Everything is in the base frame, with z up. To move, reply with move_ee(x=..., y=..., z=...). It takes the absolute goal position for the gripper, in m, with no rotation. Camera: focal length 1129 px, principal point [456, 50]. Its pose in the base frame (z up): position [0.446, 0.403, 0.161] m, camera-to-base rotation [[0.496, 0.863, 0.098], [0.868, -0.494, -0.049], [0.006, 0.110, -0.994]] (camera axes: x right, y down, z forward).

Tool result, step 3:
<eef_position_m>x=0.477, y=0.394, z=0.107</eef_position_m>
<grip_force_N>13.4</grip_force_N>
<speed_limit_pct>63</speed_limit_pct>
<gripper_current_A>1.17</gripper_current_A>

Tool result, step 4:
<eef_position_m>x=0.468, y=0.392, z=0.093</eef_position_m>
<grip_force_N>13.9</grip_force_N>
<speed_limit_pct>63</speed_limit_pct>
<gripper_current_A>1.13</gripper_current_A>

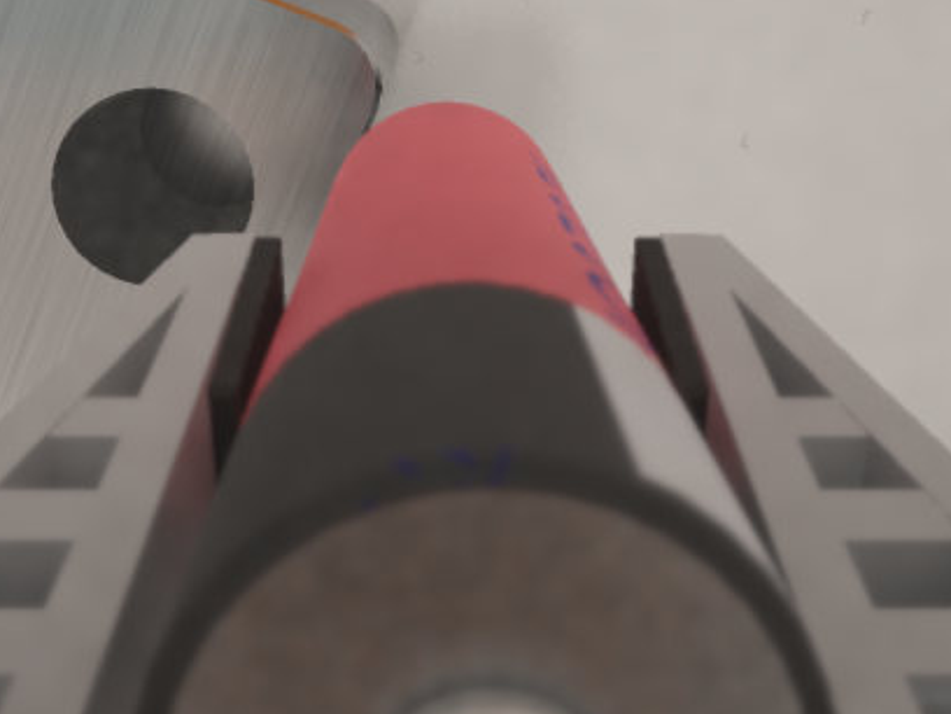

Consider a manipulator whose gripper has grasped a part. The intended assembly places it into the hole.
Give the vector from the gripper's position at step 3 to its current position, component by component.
x=-0.009, y=-0.002, z=-0.014
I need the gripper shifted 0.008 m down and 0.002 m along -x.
move_ee(x=0.466, y=0.392, z=0.085)
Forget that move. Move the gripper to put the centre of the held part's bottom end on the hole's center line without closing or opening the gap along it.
move_ee(x=0.454, y=0.364, z=0.093)
